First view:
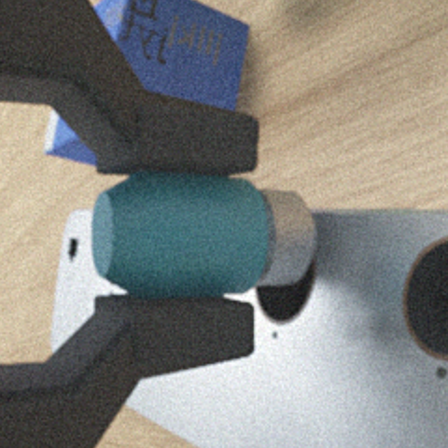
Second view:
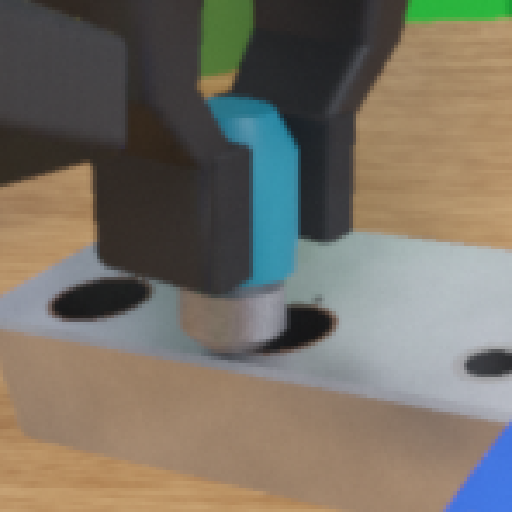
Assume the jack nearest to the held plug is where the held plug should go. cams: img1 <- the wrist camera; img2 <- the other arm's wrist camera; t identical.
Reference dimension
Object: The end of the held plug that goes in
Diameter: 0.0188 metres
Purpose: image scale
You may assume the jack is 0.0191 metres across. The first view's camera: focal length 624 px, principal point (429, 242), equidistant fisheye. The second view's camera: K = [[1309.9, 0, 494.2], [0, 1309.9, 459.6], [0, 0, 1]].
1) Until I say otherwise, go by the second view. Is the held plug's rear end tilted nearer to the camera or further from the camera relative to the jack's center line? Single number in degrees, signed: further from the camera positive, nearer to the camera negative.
+3
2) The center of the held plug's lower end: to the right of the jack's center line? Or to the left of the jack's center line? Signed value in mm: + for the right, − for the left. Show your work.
Tip at (232, 338), jack at (281, 328)
Gap along the axis ≈ 1.4 mm
Pushed straight in, it lands at (233, 344)
Its miss has a component of 50.4 px to the left
Scale that way ≈ 5.55 px/mm
Offset = 50.4 / 5.55 = 9.1 mm
Final answer: -9.1
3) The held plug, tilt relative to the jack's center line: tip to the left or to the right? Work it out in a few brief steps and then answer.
Tip at (232, 338)
30 mm back along its center line: (231, 174)
If it were straight, that would be at (199, 179)
The difference has a component of 32.3 px to the right
At about 6.01 px/mm, that's 32.3 / 6.01 = 5.4 mm
Its rear end leans asin(5.4 / 30) = 10° that way, so its tip points to the left
Final answer: Left
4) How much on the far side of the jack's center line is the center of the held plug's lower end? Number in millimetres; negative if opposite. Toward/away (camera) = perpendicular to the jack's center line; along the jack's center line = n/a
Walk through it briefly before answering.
The second view: tip at (232, 338), jack at (281, 328)
The first view: tip at (298, 237), jack at (282, 276)
Let g be the gap along the axis, d the offset away from the second view's camera, and s the offset to the right in the second view
s ≈ -9.1 mm
In the second view it looks -0.2 mm out along the axis: 0.9 g + 0.43 d + 0.01 s = -0.2
In the first view it looks -1.9 mm out along the axis: 0.78 g - 0.41 d + 0.48 s = -1.9
Solving: g = 1.4 mm, d = -3.3 mm
Final answer: -3.3
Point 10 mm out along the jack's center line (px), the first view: (244, 270)
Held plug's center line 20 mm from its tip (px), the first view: (210, 236)
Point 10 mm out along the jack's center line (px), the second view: (272, 278)
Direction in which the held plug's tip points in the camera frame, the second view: [-0.08, 0.88, 0.46]
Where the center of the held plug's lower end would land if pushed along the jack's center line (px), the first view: (303, 238)
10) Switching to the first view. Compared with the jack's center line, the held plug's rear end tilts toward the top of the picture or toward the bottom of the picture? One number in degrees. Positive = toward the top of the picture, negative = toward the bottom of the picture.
-9
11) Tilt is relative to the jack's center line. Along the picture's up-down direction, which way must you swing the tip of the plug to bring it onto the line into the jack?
Downward
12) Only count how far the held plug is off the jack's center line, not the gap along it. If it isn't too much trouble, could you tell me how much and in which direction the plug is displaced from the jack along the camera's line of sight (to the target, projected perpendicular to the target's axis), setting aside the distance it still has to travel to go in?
4.4 mm toward the camera
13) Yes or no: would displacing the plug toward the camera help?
No
